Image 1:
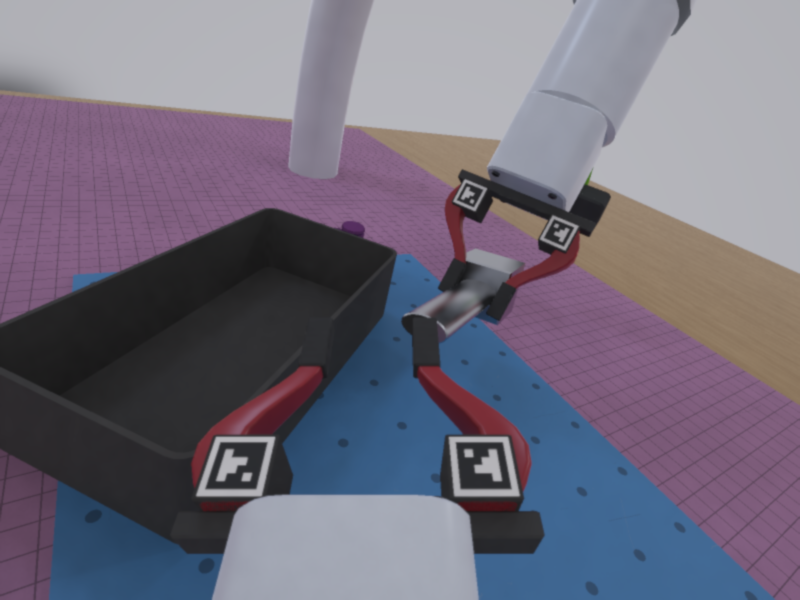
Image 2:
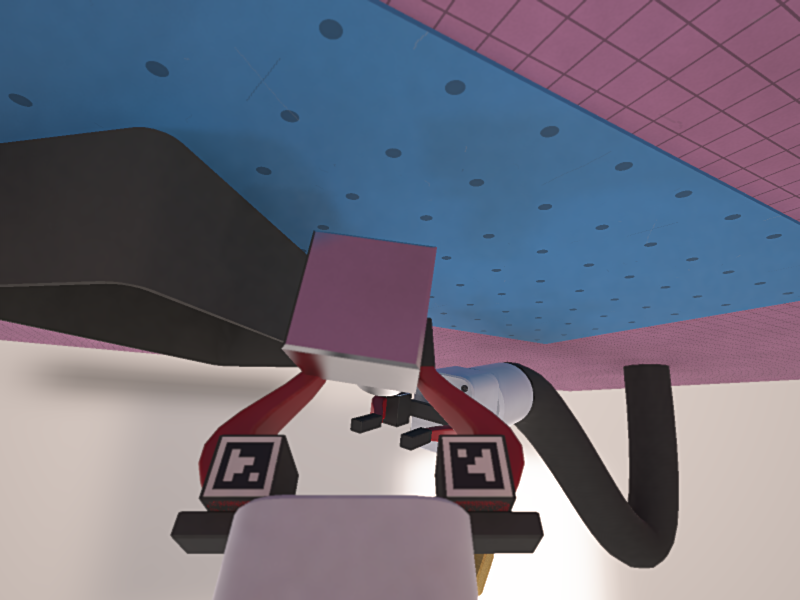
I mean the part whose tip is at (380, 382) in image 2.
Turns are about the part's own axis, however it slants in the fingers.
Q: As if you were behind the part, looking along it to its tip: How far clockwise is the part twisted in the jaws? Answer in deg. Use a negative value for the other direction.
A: 8.9
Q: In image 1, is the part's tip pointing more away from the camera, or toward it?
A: Toward
